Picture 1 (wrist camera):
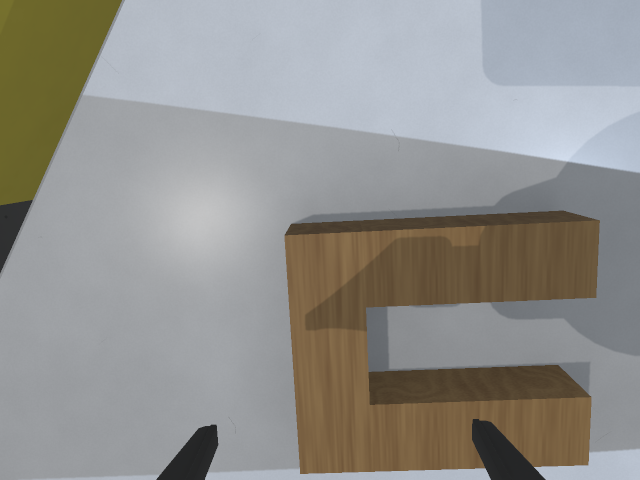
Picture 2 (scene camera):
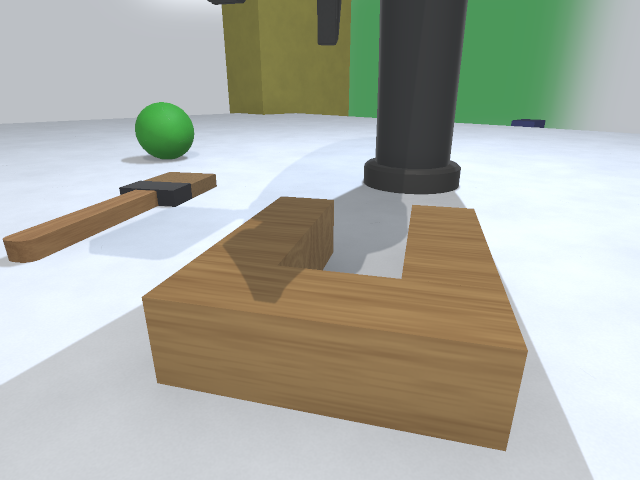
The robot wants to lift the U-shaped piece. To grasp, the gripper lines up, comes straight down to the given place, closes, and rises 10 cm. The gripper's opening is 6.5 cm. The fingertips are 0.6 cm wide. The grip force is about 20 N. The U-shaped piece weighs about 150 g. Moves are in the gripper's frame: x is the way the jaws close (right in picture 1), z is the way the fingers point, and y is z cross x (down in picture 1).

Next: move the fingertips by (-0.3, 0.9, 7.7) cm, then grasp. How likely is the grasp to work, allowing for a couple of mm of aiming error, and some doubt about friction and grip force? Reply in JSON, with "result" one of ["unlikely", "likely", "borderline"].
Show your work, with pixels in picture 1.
Open fingertips: (255, 348) and (413, 344)
Their height above the table: 2.1 cm
Way in: clear.
The fingers overlap it by 0.9 cm from their tips.
Width at the pads: 2.9 cm
Once gripped, the pads press on it head-on.
Weight: about 150 g
Center of mass: (418, 340), 3.7 cm horizontally from the middle of where it's gripped
The pads can hold that.
Answer: {"result": "likely"}

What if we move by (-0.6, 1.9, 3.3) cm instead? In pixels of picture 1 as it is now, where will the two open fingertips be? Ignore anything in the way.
(226, 430) and (424, 426)

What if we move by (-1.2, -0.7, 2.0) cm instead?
(190, 376) and (410, 371)

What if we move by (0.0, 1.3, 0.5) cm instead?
(225, 465) and (465, 461)

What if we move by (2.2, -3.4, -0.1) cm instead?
(298, 307) and (569, 299)

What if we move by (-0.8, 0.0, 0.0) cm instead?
(186, 434) and (438, 429)
